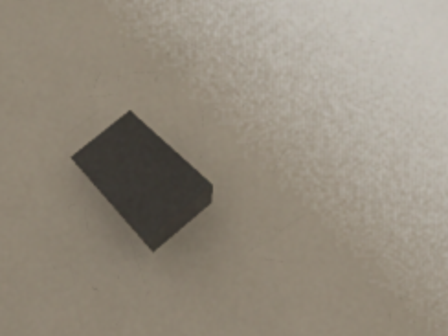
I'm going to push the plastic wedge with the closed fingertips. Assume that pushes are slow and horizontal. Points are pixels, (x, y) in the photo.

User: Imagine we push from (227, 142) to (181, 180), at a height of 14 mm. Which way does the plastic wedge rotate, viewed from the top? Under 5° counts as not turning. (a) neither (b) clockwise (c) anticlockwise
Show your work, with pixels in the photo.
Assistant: In the photo, it goes mostly left.
The center of mass is at (150, 187).
The push's line passes below the center of mass.
Pushing left, below the center of mass, turns it clockwise.
Answer: b
